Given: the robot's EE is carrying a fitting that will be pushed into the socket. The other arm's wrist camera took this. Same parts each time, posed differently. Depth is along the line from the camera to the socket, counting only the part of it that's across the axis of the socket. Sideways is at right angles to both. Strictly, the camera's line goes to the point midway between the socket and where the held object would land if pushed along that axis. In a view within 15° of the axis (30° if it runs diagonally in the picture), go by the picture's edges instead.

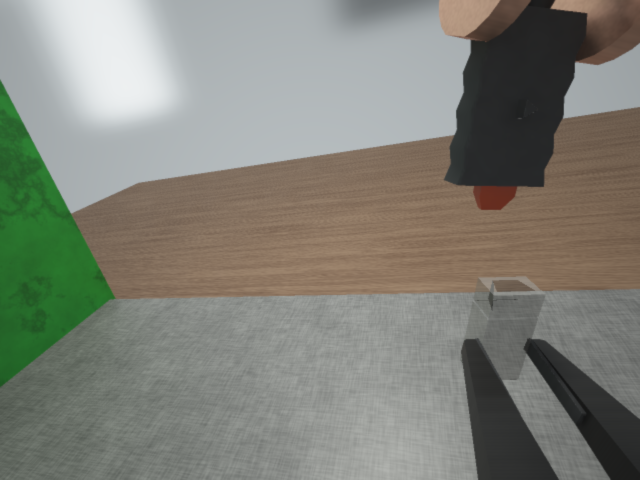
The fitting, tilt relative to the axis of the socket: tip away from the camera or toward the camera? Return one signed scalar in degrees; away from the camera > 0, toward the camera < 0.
-6
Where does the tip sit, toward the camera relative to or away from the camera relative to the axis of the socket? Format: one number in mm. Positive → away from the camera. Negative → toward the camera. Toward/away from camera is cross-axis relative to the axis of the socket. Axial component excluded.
-7.6
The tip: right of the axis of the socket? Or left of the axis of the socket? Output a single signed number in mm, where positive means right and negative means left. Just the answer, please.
-8.6
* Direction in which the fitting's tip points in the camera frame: [-0.05, 0.94, 0.33]

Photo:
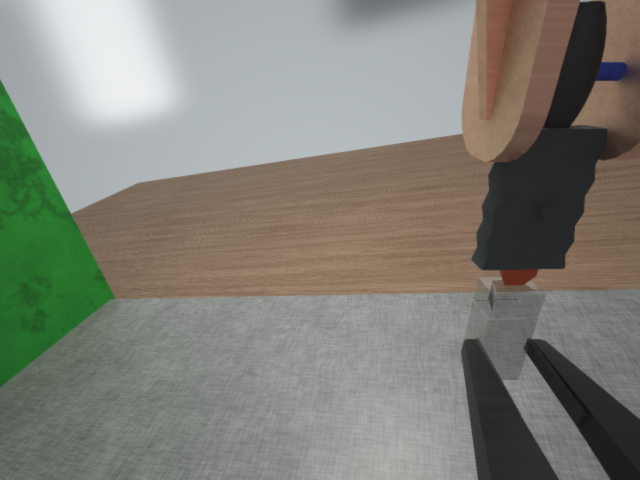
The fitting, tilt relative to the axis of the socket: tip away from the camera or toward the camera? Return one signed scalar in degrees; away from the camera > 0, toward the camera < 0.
0
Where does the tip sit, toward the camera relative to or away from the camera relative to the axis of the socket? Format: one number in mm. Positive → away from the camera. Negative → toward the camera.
0.0
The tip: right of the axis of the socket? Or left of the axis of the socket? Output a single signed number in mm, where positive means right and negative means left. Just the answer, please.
0.0
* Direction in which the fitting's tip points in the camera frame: [0.00, 0.91, 0.41]

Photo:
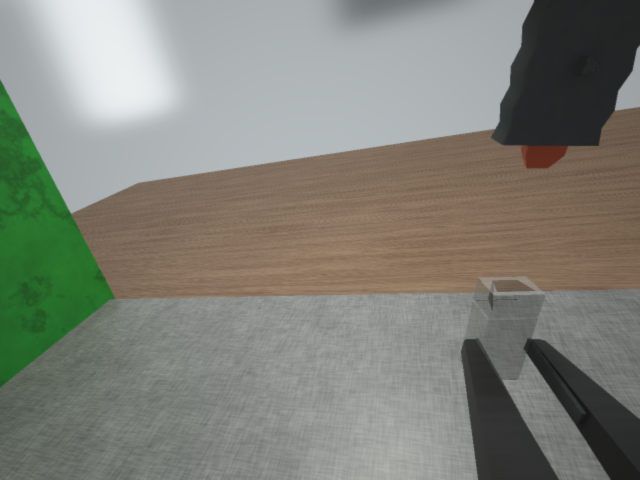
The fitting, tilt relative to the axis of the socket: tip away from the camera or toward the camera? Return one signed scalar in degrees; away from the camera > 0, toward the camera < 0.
+6
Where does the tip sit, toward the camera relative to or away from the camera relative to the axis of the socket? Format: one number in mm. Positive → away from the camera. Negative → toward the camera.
+2.1
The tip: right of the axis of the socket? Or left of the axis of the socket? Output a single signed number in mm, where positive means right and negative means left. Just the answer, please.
-1.7
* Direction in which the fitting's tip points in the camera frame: [-0.01, 0.85, 0.52]

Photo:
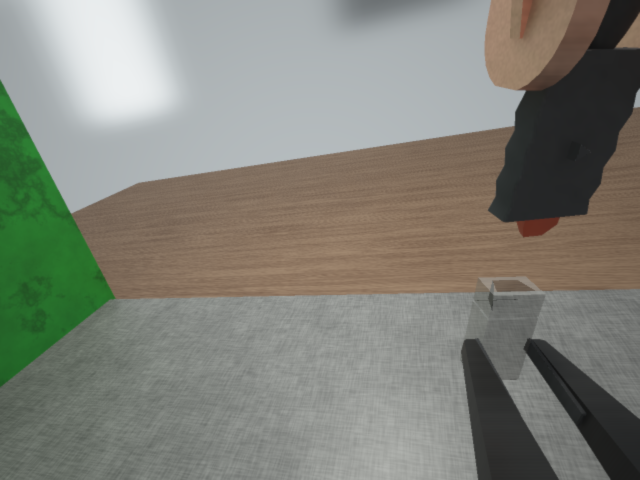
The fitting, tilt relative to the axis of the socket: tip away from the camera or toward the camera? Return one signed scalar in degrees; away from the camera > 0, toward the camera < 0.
+6
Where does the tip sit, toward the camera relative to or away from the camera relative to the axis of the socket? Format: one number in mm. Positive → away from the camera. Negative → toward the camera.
-1.1
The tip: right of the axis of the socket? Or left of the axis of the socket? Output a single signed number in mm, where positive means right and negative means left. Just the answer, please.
+0.8
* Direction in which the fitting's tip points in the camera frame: [0.01, 0.86, 0.51]

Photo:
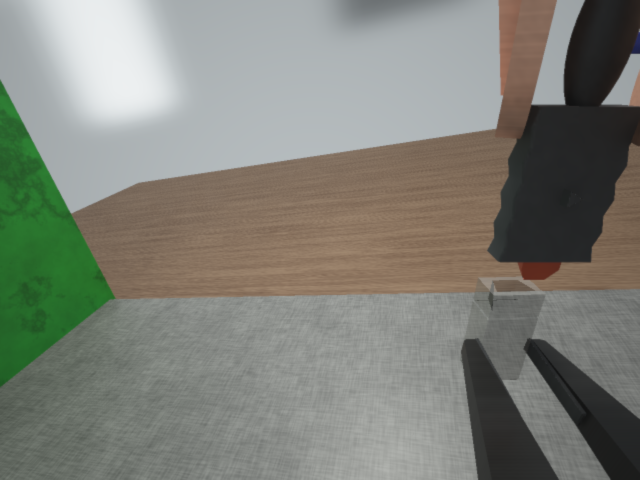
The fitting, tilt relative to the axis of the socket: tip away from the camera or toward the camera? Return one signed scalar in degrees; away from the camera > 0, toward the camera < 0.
0
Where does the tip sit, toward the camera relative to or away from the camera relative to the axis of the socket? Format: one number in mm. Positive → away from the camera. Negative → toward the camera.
-3.3
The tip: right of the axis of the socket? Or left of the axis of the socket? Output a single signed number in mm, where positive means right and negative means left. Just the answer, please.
+3.6
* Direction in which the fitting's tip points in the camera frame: [0.00, 0.91, 0.41]

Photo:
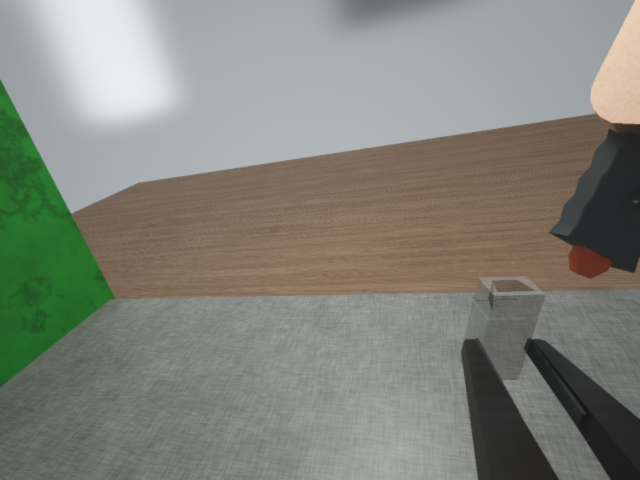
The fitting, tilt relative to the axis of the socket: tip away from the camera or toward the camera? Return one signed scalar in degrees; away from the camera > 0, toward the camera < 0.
-30
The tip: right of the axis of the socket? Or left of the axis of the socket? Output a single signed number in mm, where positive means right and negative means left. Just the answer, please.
+12.6
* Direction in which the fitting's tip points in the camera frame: [-0.45, 0.89, 0.09]

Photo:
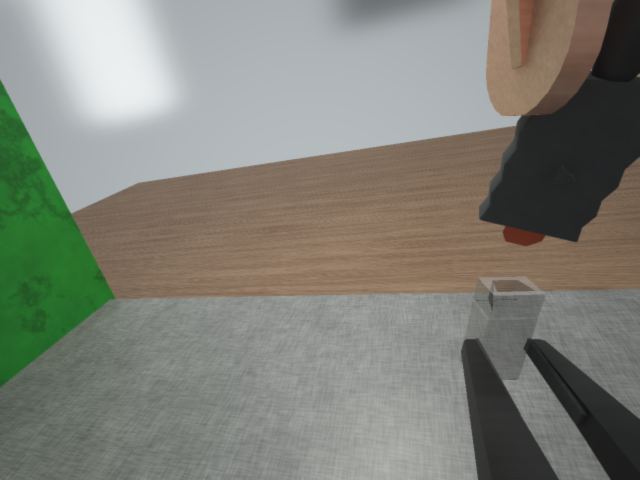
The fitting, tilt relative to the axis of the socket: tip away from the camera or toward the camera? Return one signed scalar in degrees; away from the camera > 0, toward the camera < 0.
+13
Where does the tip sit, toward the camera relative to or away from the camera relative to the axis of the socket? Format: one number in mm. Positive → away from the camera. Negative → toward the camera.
+0.5
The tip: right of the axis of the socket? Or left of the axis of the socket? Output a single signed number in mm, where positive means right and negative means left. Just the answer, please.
-1.5
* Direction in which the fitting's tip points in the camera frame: [-0.04, 0.75, 0.66]
